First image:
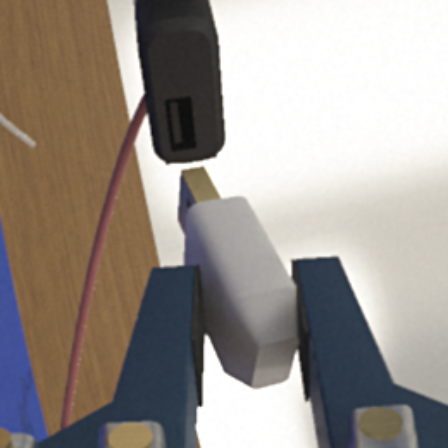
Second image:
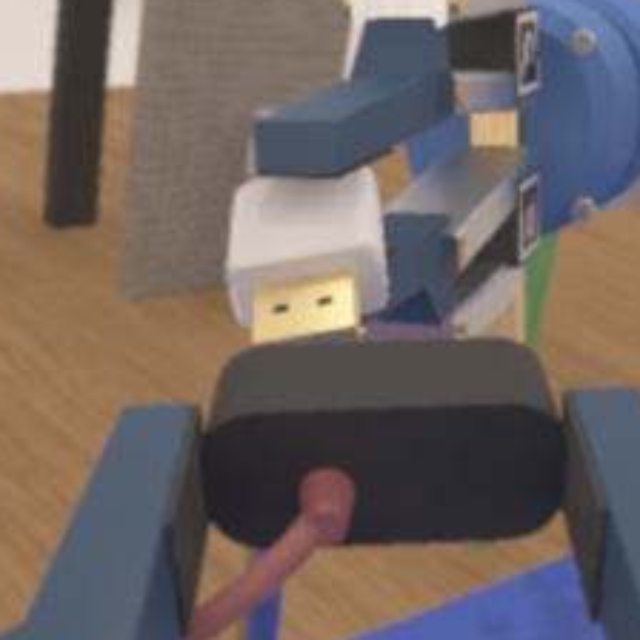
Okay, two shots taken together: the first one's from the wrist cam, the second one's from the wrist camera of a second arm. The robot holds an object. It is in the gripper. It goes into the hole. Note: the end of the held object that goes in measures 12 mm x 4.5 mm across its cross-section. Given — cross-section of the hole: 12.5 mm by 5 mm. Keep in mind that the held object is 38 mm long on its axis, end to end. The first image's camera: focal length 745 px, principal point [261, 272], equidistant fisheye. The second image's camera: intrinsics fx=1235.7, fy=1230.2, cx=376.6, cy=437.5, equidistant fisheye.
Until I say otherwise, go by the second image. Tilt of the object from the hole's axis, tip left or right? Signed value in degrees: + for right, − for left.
+2

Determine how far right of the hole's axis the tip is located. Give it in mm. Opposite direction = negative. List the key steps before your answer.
Tip at [306, 349], hole at [330, 411]
Gap along the axis ≈ 15.8 mm
Pushed straight in, it lands at [301, 413]
Its miss has a component of 29.0 px left
Scale that way ≈ 9.76 px/mm
Offset = 29.0 / 9.76 = 3.0 mm
=> -3.0

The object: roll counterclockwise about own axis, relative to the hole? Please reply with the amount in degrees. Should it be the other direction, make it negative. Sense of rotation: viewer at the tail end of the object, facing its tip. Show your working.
Across its tip, its midline runs from [255, 357] to [358, 340]
Matched to the hole, that would run from [254, 351] to [359, 346]
So it's rolled about 9° clockwise
=> -9

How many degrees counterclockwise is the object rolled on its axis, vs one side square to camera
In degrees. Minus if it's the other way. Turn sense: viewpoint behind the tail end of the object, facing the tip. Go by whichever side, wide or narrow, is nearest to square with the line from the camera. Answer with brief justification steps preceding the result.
Across its tip, its midline runs from [255, 357] to [358, 340]
Square to the camera, that would run from [254, 348] to [359, 349]
So it's rolled about 13° clockwise
=> -13

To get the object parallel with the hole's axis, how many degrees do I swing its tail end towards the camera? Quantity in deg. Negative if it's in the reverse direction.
-12

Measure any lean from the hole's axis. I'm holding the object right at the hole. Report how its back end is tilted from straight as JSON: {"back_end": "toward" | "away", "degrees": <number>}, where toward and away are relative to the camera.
{"back_end": "toward", "degrees": 12}

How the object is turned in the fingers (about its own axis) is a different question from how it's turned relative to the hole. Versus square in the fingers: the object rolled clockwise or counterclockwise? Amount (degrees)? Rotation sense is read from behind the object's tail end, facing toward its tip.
clockwise, 9°
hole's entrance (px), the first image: [180, 124]
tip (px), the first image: [190, 192]
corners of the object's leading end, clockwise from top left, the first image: [179, 168], [204, 164], [200, 215], [176, 219]
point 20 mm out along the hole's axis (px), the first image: [192, 196]
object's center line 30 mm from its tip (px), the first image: [253, 321]
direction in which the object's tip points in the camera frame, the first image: [-0.37, -0.71, 0.60]
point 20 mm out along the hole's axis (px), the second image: [333, 331]
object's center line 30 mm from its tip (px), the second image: [308, 215]
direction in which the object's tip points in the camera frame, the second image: [0.04, 0.65, -0.75]
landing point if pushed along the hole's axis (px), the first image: [181, 137]

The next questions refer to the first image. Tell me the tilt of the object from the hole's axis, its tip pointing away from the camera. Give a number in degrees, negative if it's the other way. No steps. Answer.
-1
